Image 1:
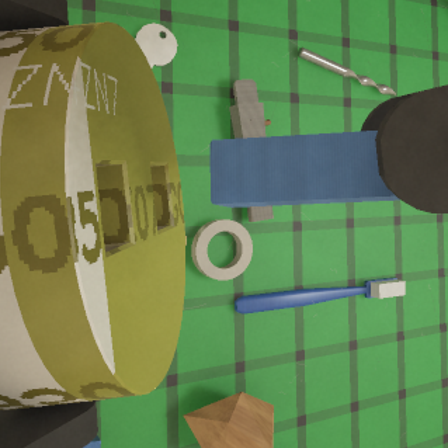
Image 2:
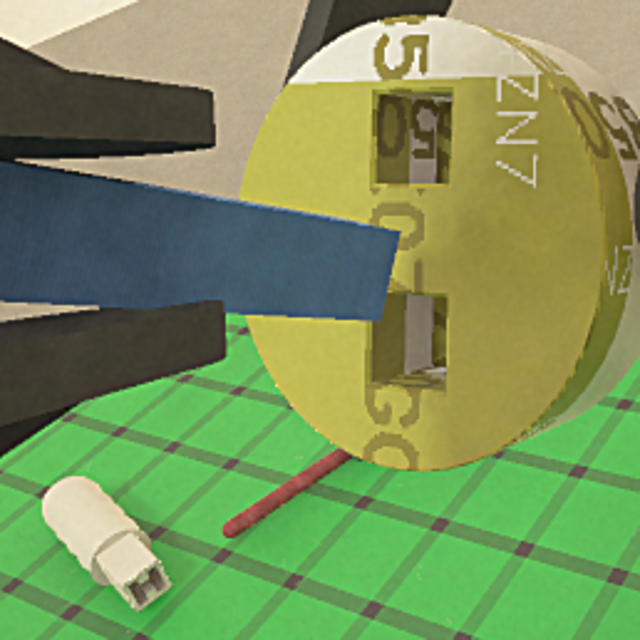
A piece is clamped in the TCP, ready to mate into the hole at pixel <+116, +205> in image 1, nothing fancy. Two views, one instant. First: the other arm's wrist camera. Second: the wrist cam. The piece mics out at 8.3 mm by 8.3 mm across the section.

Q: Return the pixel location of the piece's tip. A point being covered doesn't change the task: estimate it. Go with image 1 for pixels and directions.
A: (219, 175)
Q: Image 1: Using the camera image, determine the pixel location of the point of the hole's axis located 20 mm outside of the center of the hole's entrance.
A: (293, 187)
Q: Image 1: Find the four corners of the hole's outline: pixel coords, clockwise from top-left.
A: (96, 163), (125, 164), (134, 241), (106, 253)
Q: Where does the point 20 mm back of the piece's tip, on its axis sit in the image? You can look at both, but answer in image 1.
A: (366, 168)
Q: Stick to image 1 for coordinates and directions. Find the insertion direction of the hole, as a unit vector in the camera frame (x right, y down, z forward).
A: [-0.99, 0.10, -0.03]
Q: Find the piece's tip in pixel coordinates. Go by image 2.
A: (360, 268)
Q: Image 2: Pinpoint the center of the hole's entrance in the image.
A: (410, 137)
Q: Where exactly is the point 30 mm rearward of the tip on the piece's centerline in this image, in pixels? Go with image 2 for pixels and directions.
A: (45, 231)
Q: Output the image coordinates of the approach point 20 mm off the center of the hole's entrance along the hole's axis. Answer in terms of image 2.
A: (263, 127)
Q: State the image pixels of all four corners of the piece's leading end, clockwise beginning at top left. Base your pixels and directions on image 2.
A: (340, 222), (399, 235), (381, 316), (322, 300)
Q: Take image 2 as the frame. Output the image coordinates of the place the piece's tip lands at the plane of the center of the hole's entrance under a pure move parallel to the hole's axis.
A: (425, 261)
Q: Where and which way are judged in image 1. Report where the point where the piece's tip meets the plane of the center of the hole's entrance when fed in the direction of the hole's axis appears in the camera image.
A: (146, 182)
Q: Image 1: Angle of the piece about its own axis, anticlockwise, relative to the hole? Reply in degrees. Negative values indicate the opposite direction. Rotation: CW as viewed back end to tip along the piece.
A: -8
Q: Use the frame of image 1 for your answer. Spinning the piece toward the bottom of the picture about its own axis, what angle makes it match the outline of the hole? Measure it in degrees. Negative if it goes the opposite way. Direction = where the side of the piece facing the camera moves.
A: 8
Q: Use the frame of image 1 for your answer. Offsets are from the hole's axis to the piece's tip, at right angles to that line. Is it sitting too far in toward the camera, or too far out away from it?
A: Too far out away from it
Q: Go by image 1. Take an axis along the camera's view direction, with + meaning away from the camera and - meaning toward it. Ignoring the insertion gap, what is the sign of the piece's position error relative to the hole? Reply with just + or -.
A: +
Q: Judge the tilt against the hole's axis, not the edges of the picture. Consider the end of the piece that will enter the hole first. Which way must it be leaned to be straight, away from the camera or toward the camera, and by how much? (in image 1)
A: Toward the camera, 9°
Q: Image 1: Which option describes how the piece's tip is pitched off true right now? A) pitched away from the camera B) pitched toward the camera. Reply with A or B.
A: A
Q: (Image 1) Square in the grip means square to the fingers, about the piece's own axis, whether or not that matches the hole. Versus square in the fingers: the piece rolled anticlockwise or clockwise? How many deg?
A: clockwise, 12°
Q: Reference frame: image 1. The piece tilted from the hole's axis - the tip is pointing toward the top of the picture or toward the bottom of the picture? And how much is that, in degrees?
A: up, 3°
